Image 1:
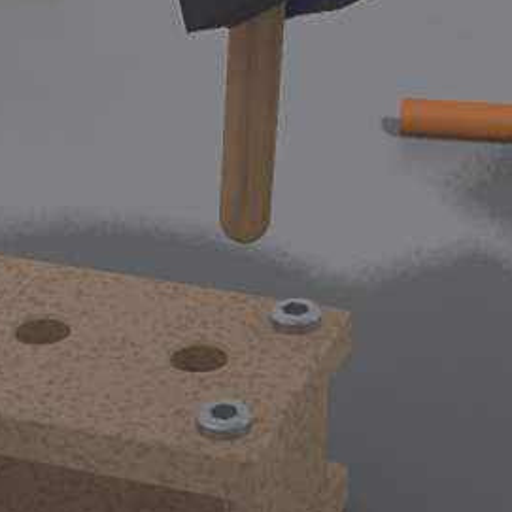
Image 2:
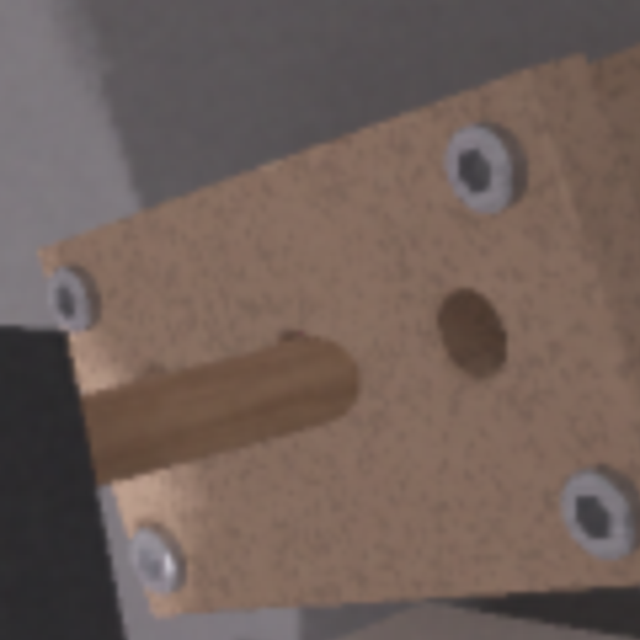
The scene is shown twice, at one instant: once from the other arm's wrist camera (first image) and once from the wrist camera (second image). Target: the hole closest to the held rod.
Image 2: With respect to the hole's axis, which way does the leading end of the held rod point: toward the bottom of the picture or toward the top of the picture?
down
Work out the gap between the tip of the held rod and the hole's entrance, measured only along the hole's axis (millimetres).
16
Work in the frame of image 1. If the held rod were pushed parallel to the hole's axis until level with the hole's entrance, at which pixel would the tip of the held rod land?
[245, 359]
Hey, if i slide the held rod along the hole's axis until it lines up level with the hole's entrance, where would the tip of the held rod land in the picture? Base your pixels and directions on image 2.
[515, 312]
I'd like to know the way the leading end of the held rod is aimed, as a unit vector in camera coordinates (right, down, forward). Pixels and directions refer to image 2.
[0.86, -0.15, 0.49]
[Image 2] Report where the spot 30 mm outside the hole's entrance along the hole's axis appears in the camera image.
[137, 452]
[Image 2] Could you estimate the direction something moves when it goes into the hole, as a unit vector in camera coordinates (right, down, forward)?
[0.86, -0.22, 0.46]
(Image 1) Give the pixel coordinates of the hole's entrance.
[199, 355]
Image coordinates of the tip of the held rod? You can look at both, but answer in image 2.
[347, 372]
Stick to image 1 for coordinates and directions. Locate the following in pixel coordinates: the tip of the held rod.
[243, 240]
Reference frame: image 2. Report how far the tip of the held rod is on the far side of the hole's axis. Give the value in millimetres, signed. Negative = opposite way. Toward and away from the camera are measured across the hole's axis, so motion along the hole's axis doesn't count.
-6
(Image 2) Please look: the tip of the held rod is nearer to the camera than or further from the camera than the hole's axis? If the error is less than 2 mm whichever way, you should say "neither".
nearer
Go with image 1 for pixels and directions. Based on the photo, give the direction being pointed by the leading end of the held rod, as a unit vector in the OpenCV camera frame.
[-0.04, 0.86, 0.52]
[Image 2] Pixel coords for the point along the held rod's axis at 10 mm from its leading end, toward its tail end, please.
[233, 402]
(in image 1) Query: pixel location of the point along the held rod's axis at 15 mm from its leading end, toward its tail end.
[251, 115]
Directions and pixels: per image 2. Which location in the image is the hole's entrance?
[467, 335]
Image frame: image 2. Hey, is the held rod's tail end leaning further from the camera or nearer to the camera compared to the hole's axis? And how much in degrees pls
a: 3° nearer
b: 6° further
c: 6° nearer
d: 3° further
a
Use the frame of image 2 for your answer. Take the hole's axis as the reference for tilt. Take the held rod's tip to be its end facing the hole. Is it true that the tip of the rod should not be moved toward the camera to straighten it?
No
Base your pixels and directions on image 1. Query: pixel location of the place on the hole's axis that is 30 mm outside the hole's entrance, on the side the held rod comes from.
[191, 120]
